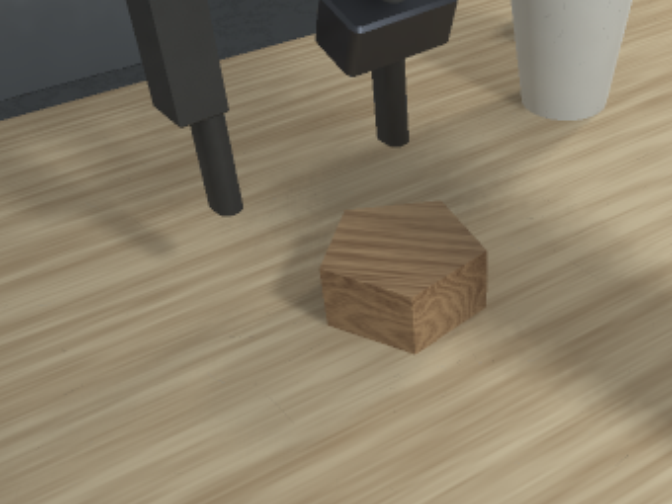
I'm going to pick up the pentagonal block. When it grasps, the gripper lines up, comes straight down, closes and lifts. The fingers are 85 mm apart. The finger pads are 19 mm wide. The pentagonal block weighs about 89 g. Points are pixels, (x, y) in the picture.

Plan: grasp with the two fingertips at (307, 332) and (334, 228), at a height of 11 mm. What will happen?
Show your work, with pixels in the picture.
Way in: clear.
The fingers overlap it by 24 mm from their tips.
They only catch its edge, so the first finger pushes it aside.
Answer: A finger catches its edge, and pushes it aside.
